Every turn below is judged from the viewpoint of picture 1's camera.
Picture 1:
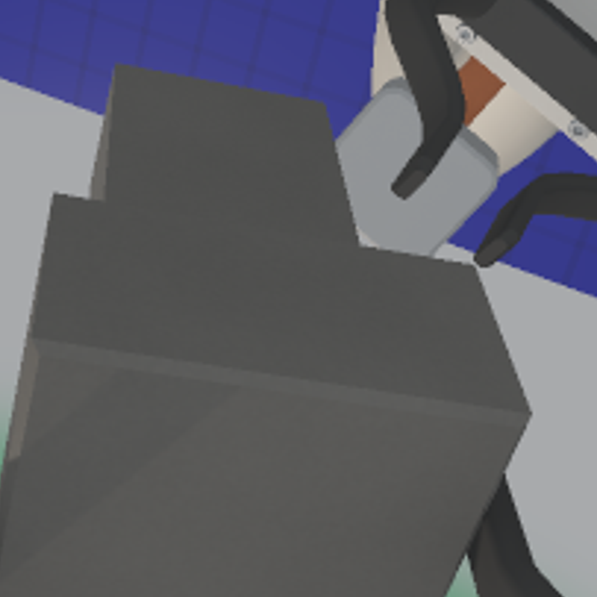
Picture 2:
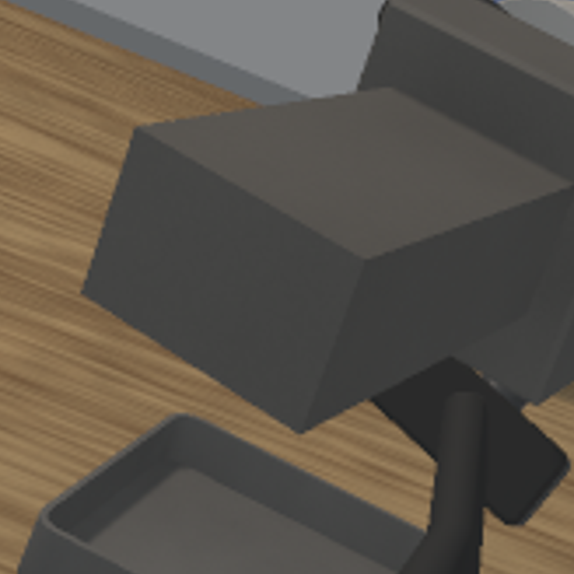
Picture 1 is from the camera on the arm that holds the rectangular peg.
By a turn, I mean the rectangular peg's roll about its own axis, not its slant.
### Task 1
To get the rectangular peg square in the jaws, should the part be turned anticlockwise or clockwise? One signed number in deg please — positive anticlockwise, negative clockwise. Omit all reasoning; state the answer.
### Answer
13
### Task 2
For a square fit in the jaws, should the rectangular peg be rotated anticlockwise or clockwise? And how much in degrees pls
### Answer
13° anticlockwise
